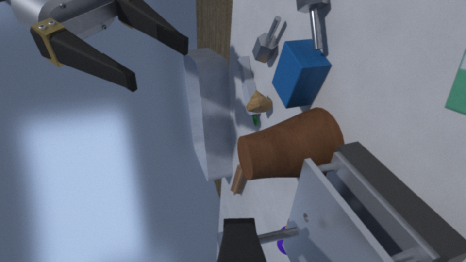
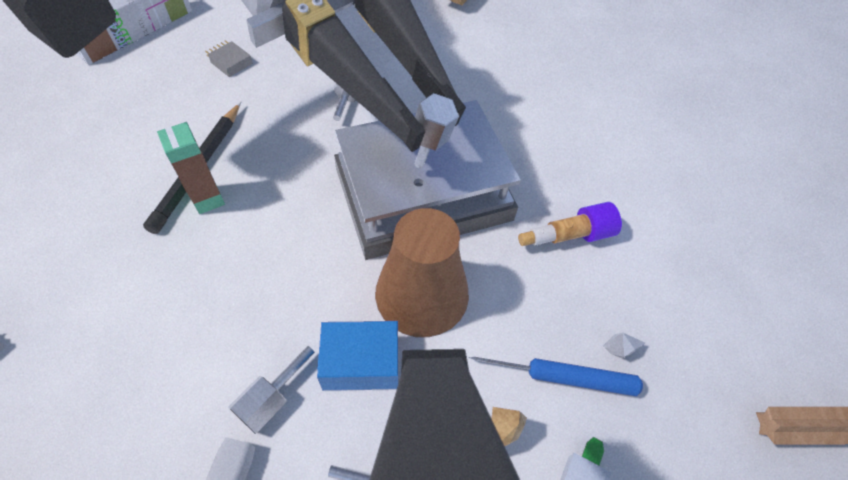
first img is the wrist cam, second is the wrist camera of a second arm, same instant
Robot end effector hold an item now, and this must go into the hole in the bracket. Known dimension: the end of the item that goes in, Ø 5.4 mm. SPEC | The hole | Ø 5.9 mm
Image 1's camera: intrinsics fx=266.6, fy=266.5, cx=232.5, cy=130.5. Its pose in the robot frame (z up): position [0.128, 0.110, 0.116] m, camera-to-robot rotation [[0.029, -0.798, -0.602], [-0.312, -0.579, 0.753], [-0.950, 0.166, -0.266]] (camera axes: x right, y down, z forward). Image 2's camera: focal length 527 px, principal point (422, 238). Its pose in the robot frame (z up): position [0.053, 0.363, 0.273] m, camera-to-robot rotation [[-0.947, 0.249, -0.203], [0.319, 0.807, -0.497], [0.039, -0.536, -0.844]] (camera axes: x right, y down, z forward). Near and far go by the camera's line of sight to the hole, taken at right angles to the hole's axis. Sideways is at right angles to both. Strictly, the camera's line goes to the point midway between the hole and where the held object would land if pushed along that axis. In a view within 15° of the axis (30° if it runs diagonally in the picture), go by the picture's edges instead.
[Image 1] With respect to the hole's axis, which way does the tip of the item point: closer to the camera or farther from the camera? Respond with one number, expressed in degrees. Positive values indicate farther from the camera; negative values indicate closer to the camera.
-10.7
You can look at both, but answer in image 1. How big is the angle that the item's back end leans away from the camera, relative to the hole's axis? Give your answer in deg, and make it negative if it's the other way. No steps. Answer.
+10.7
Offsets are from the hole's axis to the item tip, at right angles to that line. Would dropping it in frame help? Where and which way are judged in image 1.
No
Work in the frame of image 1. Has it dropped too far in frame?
Yes
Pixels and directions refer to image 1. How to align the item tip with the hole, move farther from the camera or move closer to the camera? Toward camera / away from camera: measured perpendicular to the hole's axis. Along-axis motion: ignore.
farther
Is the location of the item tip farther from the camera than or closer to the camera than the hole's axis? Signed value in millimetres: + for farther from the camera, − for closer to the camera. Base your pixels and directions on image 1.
-1
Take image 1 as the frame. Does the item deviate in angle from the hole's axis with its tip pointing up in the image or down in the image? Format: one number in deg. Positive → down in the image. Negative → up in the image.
+3.5
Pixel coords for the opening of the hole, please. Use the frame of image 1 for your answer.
(306, 217)
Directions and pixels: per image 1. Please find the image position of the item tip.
(297, 231)
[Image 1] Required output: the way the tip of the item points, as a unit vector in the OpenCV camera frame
[0.98, -0.19, 0.07]
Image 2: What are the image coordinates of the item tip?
(419, 164)
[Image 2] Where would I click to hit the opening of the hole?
(418, 182)
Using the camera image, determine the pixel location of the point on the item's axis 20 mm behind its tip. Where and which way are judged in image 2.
(427, 142)
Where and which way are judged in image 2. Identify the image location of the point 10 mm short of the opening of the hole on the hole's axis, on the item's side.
(419, 171)
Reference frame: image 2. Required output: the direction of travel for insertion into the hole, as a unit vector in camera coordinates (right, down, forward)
[-0.04, 0.54, 0.84]
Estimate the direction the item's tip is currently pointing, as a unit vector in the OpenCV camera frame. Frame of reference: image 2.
[-0.21, 0.44, 0.87]
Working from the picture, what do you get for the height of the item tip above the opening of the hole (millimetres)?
9
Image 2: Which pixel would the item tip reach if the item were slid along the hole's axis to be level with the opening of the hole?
(418, 174)
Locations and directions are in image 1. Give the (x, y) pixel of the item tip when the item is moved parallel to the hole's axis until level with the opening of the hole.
(310, 227)
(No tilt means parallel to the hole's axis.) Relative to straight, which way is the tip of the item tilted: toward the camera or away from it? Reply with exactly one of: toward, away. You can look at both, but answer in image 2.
away
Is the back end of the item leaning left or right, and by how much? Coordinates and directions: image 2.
Right, 10.1°
